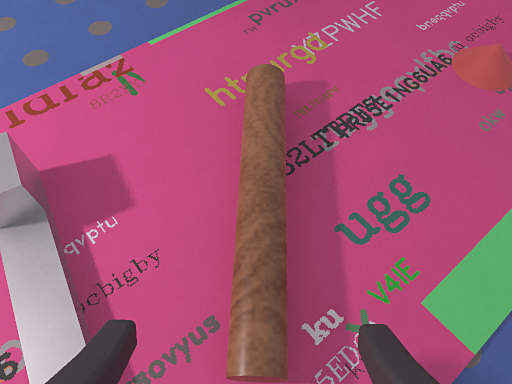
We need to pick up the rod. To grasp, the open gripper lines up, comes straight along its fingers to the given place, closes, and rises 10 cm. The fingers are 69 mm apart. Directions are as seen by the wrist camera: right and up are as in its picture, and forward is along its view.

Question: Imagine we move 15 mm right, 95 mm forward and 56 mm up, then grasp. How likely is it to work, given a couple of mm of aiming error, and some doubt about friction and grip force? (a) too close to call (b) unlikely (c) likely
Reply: a

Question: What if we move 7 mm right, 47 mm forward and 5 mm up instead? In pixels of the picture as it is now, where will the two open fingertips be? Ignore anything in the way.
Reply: (186, 283) and (345, 286)

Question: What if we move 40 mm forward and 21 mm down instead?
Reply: (166, 349) and (332, 352)
